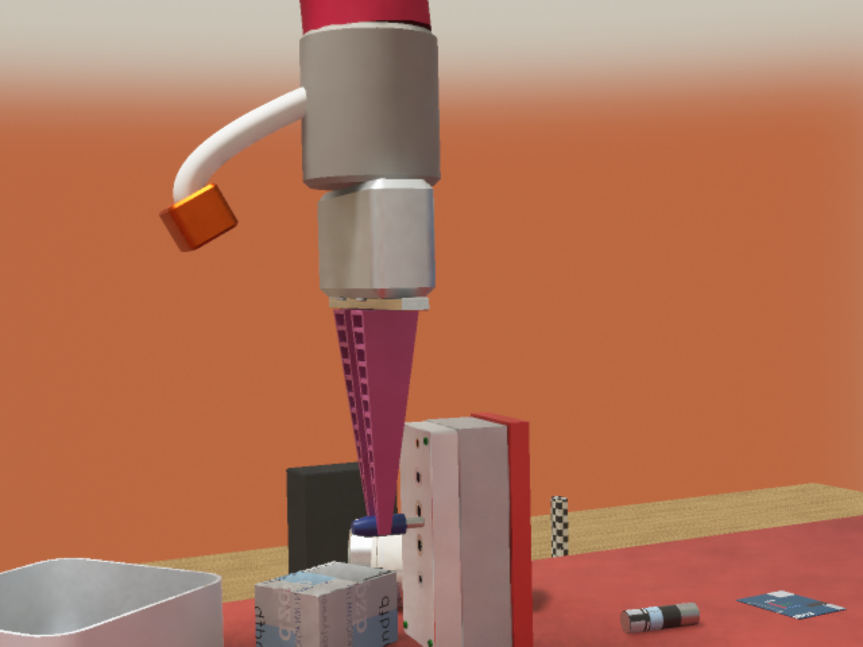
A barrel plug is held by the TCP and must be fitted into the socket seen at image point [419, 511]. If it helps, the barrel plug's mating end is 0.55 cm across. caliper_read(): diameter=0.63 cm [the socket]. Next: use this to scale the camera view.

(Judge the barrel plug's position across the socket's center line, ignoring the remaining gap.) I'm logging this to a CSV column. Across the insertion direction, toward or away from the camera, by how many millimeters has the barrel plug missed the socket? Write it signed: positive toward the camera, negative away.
30.6
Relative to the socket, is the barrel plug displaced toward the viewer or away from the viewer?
Toward the viewer
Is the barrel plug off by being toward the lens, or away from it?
Toward the lens, 30.6 mm.
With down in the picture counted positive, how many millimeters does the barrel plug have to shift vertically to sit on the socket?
-5.7 mm
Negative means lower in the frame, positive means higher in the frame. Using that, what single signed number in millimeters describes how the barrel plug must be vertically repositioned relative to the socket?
+5.7 mm
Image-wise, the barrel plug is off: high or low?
Low
